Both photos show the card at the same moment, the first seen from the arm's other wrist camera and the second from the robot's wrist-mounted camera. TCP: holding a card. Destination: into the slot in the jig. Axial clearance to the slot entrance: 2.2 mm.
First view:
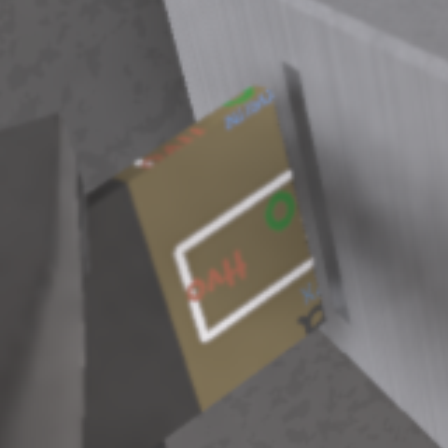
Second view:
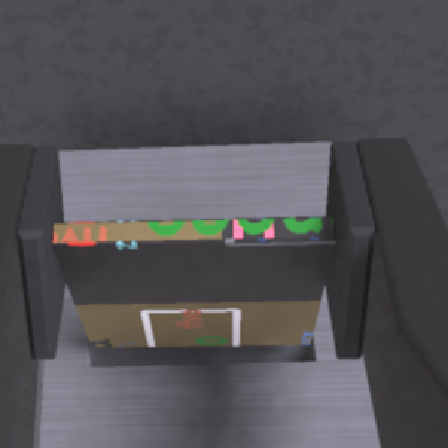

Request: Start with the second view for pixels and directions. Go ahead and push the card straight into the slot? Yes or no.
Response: No. Tilt the card's rear end 19° to the far side, pivoting on its leading end. Then slide it straight in.
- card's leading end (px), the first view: (293, 208)
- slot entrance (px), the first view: (318, 199)
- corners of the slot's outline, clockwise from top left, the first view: (280, 59), (298, 70), (351, 327), (334, 310)
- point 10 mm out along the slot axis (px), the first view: (212, 244)
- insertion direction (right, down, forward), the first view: [0.92, -0.39, -0.02]
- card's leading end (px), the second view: (200, 337)
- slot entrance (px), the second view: (200, 351)
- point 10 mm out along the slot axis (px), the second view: (200, 297)
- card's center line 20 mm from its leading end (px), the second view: (195, 277)
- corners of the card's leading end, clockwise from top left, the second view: (92, 330), (309, 326), (310, 345), (92, 348)
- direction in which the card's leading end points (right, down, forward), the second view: [0.09, 0.33, 0.94]
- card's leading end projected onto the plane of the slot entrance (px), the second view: (200, 349)
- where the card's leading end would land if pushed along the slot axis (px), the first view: (316, 198)
